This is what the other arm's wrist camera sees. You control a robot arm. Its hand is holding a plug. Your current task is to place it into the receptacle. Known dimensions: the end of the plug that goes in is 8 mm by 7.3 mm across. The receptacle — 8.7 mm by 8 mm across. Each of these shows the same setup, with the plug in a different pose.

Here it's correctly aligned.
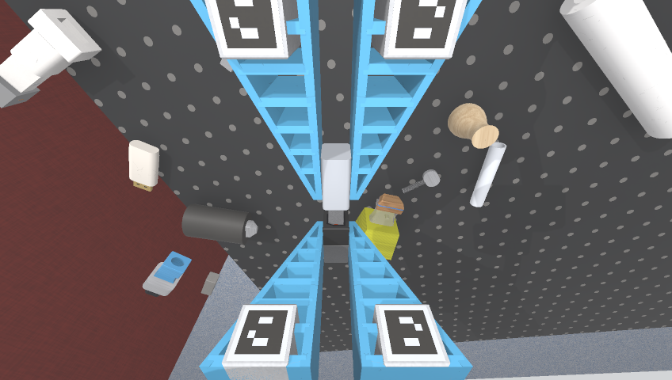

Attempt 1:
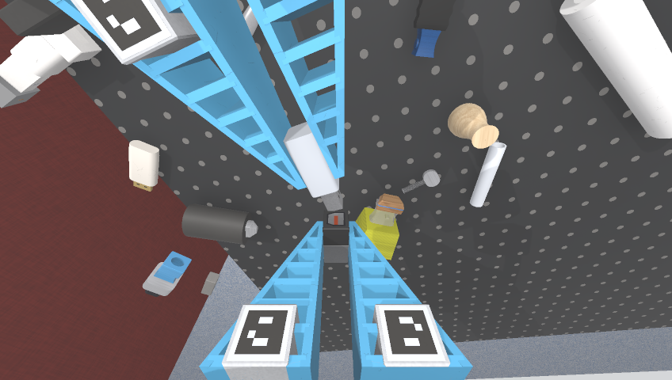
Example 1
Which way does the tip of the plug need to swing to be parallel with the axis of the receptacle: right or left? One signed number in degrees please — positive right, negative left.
-19.6
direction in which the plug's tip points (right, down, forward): [0.34, 0.76, 0.56]

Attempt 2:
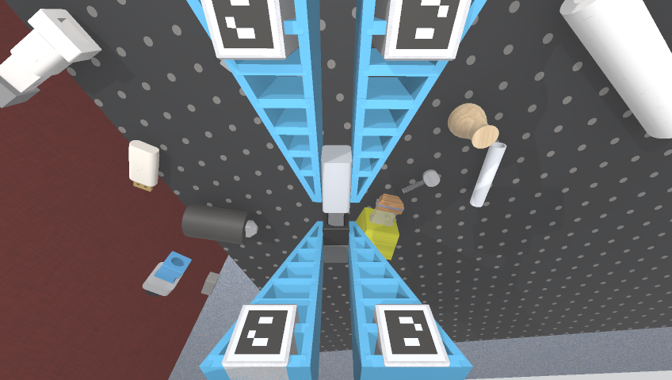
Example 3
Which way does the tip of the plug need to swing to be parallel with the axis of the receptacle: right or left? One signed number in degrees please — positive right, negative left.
0.4
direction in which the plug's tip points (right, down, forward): [-0.01, 0.77, 0.64]
